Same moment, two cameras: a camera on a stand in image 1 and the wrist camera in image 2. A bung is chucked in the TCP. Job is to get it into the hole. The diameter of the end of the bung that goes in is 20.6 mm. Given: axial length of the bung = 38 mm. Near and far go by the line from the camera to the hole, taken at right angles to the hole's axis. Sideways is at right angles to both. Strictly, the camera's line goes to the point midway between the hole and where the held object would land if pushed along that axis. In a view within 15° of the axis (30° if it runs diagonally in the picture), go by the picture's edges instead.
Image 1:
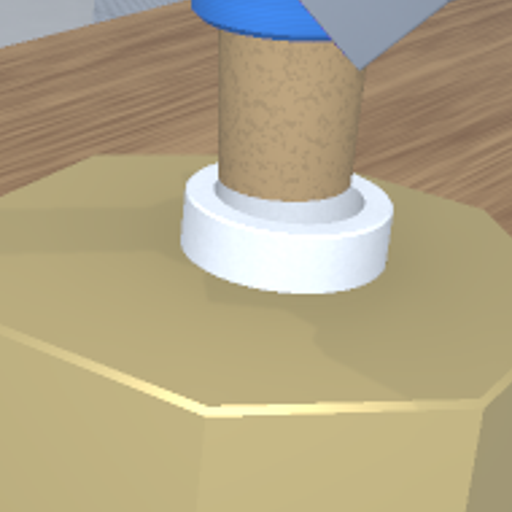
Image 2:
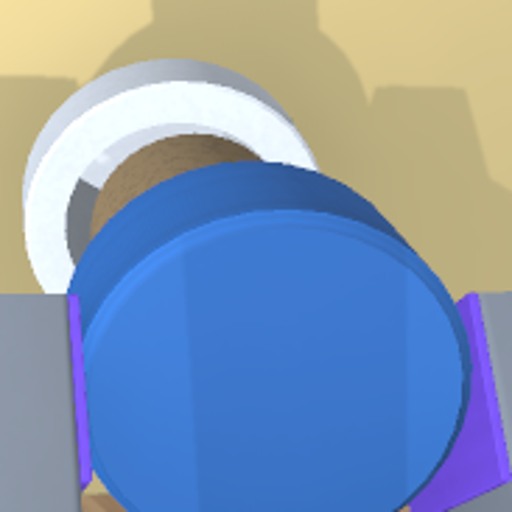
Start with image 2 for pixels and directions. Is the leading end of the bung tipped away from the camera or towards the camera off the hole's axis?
Away
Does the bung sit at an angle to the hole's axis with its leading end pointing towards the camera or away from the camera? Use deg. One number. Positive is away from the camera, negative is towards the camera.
+2
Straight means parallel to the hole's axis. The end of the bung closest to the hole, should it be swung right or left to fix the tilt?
It should be swung right.
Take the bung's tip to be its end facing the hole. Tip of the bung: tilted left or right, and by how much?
Left by 2°
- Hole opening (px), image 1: (289, 194)
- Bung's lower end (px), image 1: (284, 178)
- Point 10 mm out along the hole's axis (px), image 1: (296, 128)
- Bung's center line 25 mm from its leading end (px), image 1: (295, 7)
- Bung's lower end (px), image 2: (188, 226)
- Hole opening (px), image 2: (173, 225)
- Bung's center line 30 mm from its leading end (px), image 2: (251, 354)
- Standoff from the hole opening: 2.0 mm
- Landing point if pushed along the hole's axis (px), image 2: (185, 218)
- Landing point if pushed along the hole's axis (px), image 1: (282, 191)
